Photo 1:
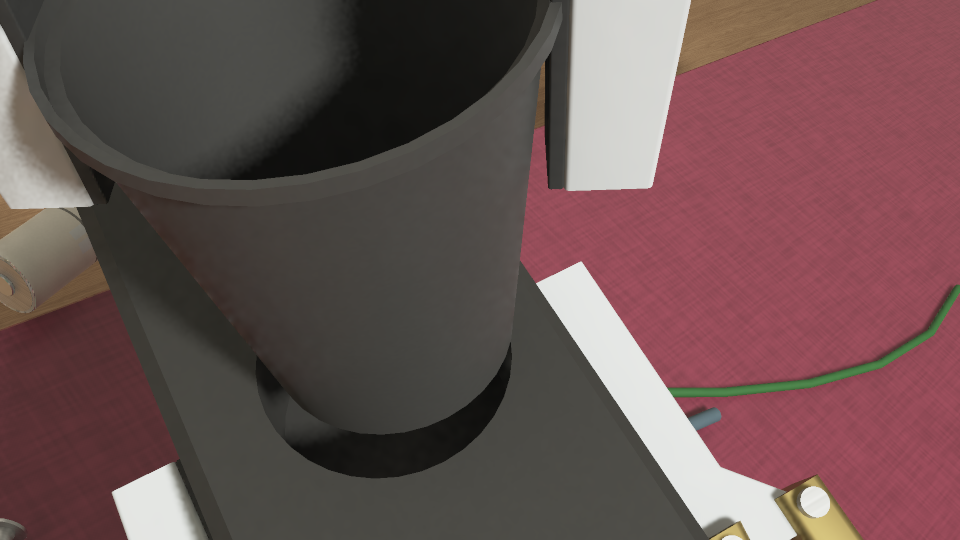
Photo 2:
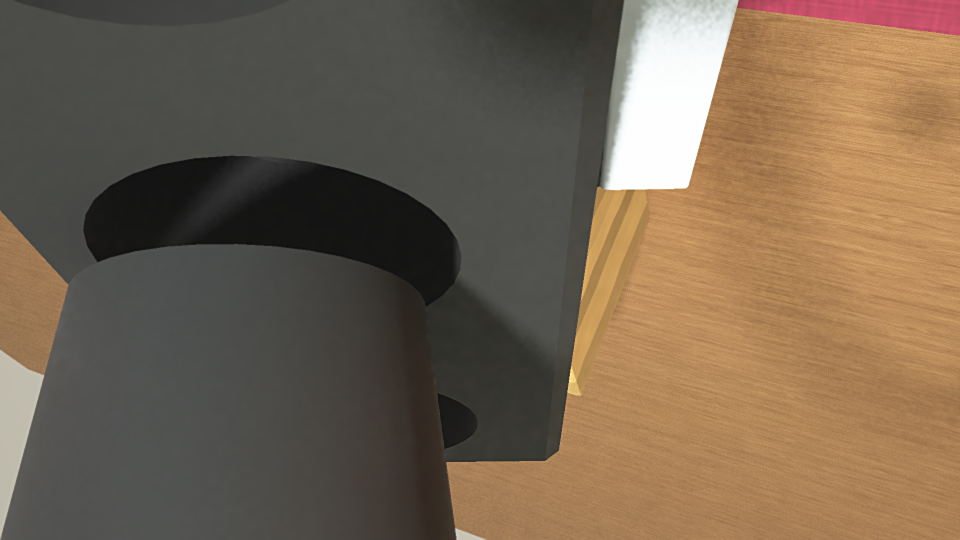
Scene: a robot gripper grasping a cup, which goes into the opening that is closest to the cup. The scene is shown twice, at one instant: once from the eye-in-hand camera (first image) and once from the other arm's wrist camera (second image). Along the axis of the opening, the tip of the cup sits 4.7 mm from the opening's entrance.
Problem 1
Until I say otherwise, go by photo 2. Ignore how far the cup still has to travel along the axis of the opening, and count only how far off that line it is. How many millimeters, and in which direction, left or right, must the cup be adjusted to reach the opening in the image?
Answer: 1.9 mm, right

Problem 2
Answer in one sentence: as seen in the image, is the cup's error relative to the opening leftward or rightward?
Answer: Its error is leftward.

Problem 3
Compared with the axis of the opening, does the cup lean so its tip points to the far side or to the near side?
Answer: near side

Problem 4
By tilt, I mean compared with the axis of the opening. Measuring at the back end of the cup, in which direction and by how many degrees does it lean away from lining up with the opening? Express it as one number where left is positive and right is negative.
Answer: -3°

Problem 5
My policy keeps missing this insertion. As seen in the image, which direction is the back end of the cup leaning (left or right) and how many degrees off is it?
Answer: Right, 3 degrees
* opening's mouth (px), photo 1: (384, 354)
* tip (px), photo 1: (391, 324)
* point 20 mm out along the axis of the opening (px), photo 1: (368, 284)
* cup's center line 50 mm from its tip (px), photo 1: (311, 47)
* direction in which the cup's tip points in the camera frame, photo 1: [0.09, 0.60, 0.80]
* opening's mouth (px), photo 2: (278, 258)
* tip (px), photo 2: (252, 307)
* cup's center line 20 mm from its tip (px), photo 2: (241, 514)
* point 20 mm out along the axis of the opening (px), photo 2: (258, 453)
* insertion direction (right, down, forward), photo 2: [0.00, -0.89, 0.46]
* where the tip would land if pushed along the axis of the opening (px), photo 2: (257, 264)
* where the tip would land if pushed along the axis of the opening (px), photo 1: (394, 340)

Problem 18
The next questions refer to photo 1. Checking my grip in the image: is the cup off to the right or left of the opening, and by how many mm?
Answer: Right, 1.9 mm
